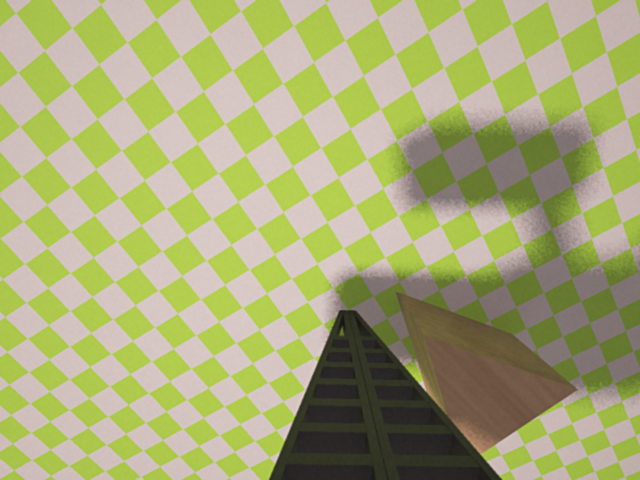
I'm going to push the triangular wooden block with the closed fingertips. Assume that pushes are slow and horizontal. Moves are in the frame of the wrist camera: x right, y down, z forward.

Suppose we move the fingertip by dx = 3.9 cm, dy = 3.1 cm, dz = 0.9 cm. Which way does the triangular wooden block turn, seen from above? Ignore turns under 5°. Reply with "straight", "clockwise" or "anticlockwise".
anticlockwise

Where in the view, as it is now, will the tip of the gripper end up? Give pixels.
(430, 376)

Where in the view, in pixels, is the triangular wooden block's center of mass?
(464, 367)

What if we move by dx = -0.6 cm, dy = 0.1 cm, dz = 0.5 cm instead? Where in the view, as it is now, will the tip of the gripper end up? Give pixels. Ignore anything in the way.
(332, 315)

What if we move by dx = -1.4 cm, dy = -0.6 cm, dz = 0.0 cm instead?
(314, 302)
